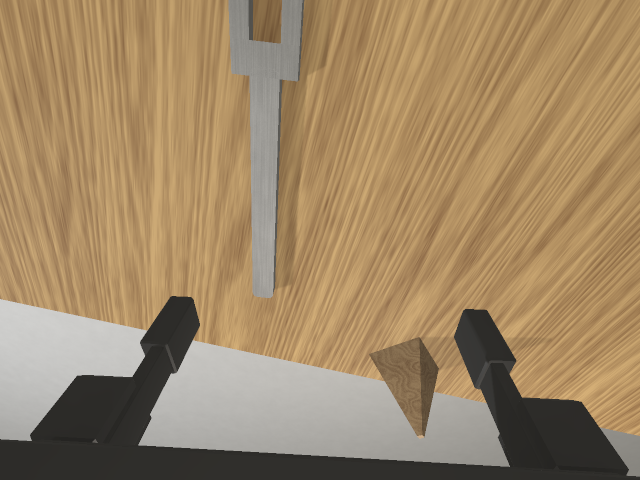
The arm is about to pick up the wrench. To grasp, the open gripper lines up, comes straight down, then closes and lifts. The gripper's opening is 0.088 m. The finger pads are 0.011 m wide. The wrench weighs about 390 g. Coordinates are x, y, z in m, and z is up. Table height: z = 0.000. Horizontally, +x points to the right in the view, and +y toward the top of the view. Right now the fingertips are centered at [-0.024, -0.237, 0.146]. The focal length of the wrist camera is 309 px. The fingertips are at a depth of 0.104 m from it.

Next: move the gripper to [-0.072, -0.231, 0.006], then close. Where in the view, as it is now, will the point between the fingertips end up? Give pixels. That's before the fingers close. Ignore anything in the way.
[264, 166]

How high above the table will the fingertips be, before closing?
0.006 m

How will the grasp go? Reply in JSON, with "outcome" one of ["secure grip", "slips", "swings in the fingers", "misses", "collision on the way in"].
{"outcome": "secure grip"}

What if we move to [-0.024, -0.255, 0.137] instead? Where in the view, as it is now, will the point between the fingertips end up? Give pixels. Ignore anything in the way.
[326, 333]

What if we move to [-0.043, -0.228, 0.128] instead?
[275, 261]

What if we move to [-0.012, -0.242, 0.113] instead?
[354, 270]

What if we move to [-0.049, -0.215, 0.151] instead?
[239, 272]
